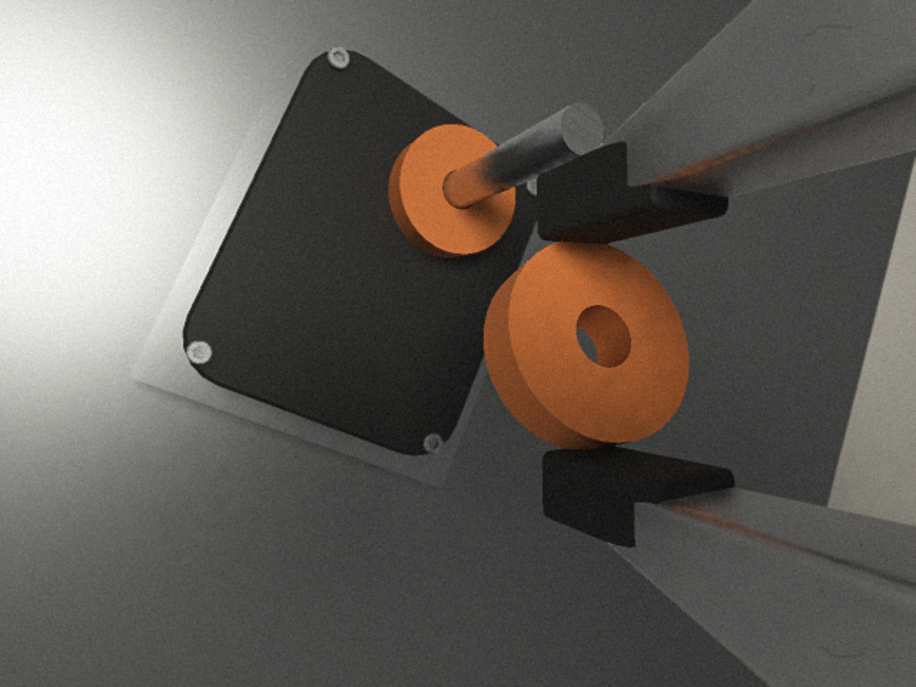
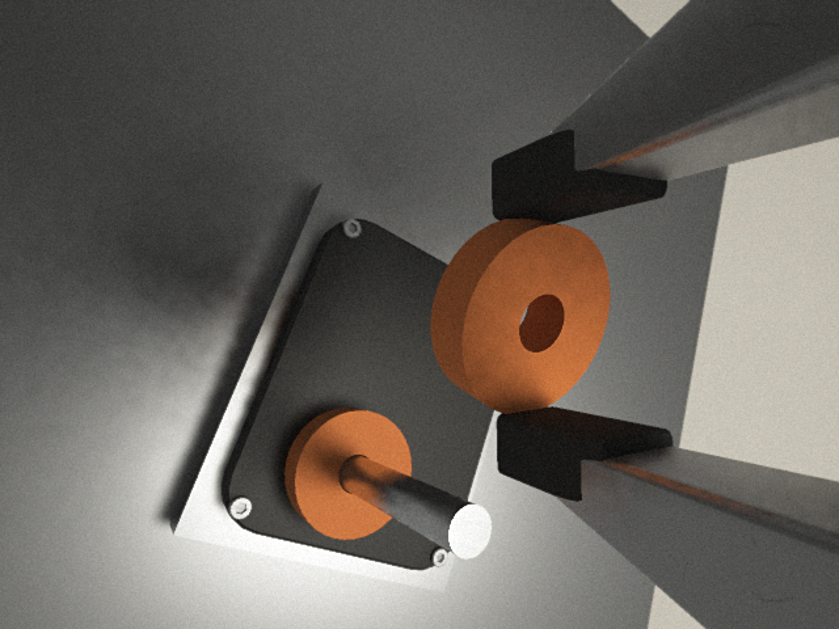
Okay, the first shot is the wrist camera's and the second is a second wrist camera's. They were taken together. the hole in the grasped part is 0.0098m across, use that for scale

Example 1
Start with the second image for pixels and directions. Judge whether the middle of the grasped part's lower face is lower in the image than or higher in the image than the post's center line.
Higher
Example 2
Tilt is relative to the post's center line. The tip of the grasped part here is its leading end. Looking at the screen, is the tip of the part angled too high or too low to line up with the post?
Too high
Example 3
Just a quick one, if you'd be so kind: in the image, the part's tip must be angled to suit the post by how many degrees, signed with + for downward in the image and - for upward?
+17°
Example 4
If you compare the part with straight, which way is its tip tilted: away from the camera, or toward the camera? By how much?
Toward the camera, 7 degrees
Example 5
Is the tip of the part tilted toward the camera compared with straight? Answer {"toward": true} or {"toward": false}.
{"toward": true}
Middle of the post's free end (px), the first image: (582, 129)
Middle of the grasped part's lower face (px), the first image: (571, 352)
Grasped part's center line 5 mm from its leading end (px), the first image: (589, 343)
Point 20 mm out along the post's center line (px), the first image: (670, 85)
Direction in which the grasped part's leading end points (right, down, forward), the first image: [-0.37, 0.30, 0.88]
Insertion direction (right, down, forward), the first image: [-0.43, -0.02, 0.90]
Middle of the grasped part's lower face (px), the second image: (506, 309)
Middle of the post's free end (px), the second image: (470, 531)
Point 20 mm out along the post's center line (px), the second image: (553, 573)
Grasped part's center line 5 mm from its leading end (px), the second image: (526, 317)
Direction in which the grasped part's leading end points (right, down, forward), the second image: [-0.52, -0.27, 0.81]
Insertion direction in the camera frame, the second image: [-0.51, 0.05, 0.86]
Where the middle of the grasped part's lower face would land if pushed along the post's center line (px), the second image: (488, 311)
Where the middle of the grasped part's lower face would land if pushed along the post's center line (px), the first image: (553, 351)
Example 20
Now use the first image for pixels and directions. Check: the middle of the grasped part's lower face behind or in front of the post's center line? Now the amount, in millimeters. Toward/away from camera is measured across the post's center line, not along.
In front, 15.0 mm
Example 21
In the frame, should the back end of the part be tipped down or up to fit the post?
down
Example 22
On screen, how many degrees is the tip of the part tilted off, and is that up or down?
19°, down
